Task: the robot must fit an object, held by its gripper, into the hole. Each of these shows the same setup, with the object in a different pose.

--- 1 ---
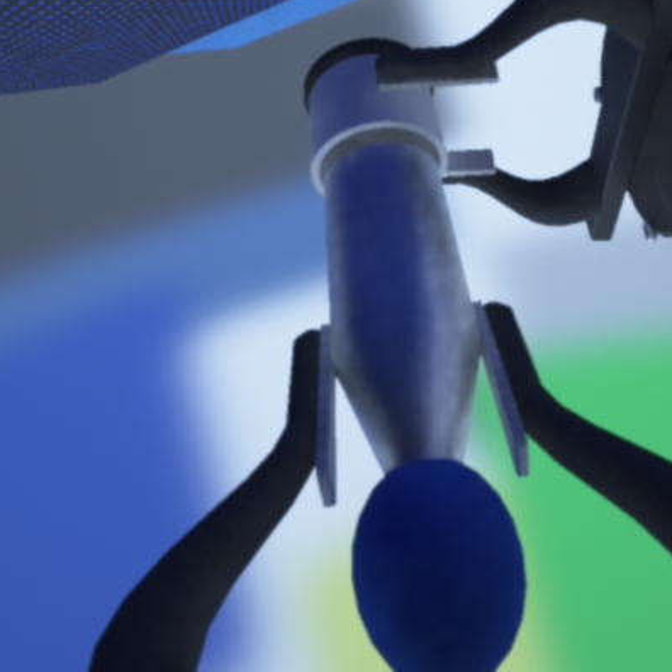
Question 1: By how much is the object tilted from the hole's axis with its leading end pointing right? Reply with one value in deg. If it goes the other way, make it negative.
0
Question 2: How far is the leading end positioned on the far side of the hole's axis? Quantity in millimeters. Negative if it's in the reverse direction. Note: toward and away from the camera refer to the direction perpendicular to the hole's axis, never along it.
0.0
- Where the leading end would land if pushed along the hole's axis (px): (380, 169)

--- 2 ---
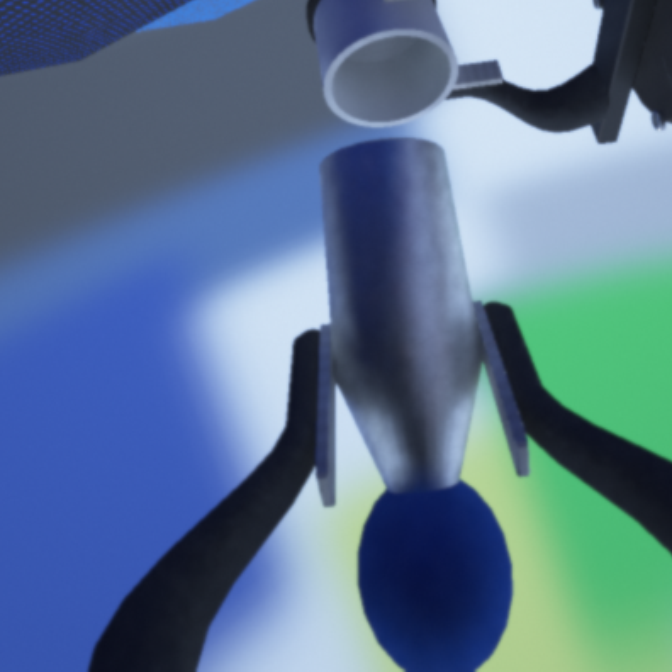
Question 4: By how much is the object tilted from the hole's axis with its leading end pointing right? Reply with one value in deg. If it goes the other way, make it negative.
6
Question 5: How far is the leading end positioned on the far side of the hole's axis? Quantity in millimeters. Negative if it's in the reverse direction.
1.6
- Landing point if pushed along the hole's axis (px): (366, 93)

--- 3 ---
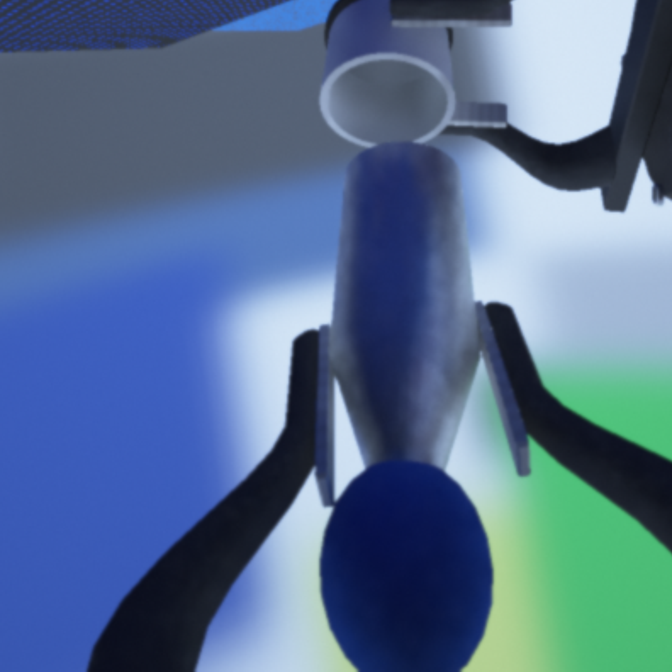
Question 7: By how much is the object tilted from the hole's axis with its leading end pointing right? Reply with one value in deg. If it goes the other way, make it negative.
0
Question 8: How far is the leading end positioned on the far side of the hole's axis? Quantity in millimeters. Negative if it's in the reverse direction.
9.6
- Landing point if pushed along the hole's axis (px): (402, 132)

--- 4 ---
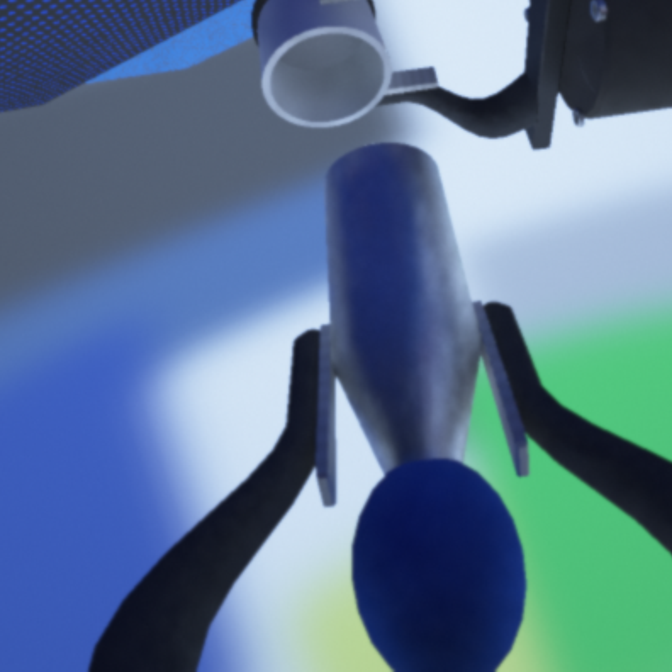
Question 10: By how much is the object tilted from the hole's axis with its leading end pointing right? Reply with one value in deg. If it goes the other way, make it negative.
6
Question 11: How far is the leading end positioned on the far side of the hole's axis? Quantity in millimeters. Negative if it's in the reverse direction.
12.8
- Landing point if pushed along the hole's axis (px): (361, 109)

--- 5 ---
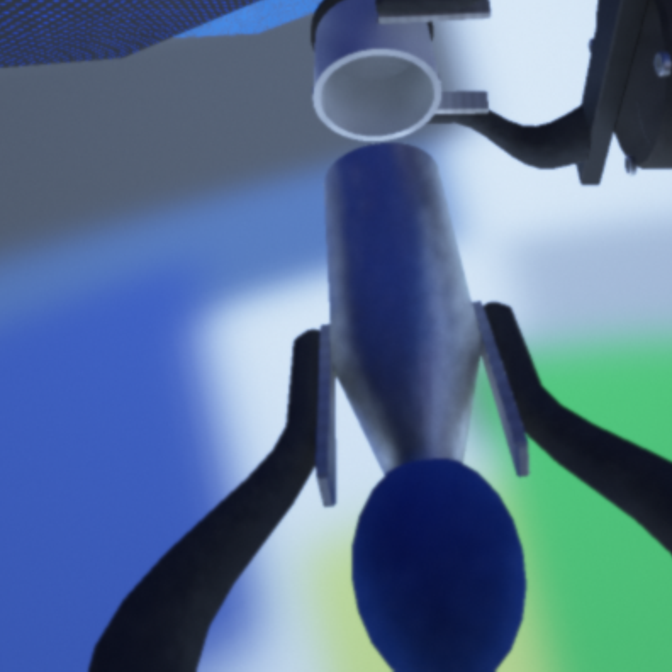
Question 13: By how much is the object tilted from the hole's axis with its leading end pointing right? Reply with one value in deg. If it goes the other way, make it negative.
-3
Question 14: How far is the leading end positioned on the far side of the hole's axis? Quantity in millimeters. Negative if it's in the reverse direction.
6.0
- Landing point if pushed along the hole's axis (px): (376, 115)

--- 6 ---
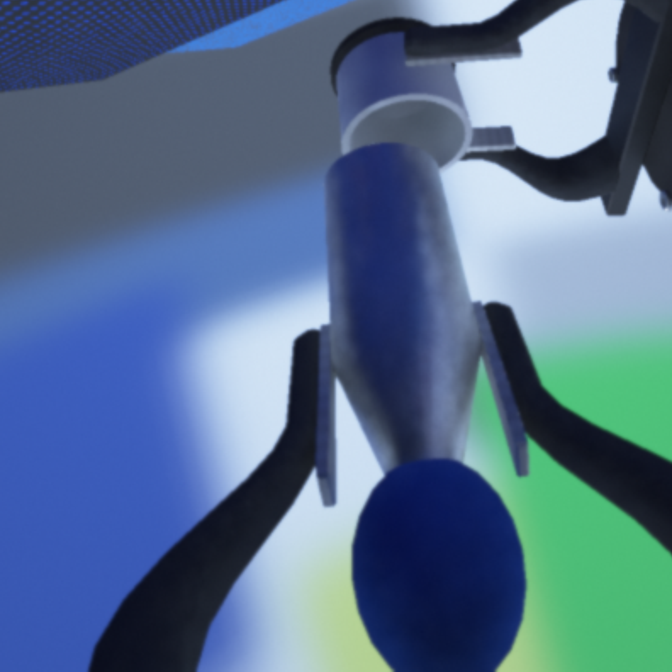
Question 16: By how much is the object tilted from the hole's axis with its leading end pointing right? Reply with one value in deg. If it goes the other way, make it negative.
0
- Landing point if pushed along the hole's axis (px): (376, 146)
